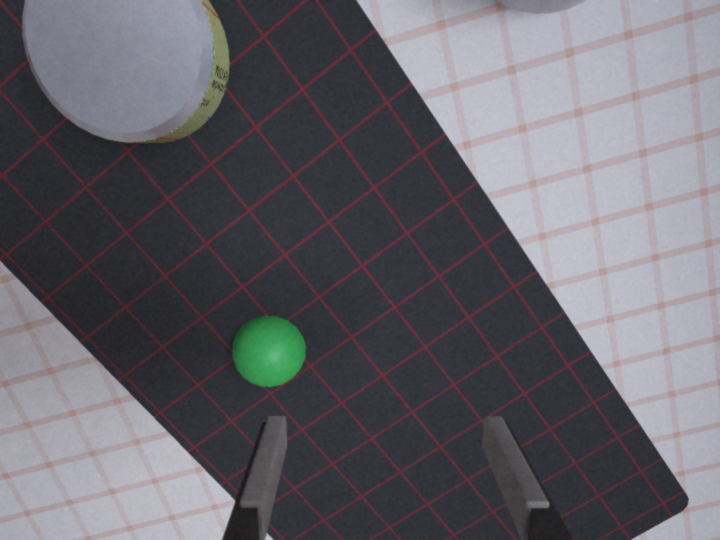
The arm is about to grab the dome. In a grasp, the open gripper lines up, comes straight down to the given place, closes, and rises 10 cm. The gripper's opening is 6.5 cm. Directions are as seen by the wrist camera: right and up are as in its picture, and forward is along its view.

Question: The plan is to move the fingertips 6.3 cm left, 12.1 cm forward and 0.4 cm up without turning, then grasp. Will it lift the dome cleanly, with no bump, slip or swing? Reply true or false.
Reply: true

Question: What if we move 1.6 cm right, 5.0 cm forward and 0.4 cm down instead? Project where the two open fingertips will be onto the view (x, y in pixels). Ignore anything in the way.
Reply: (340, 400) and (487, 400)

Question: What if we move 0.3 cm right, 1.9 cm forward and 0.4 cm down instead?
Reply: (302, 422) and (476, 422)
